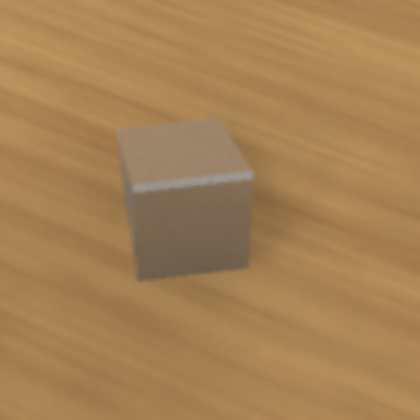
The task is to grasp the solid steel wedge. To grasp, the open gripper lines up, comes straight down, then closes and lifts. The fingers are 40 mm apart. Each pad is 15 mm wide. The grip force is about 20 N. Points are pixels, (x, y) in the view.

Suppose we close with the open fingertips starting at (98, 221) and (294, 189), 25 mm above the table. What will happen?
It's held firmly, and lifts cleanly.
